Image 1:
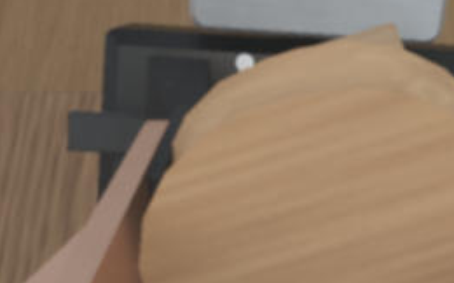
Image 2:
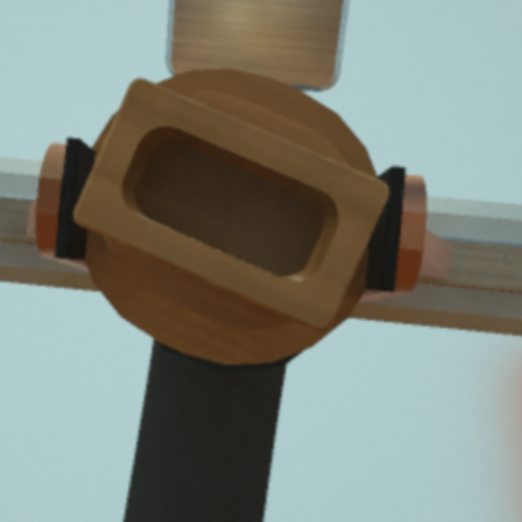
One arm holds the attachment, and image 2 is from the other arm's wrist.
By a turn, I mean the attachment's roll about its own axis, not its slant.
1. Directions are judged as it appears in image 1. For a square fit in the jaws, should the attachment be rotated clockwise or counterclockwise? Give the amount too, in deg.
Clockwise, 18°
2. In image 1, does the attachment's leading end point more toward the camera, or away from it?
Away
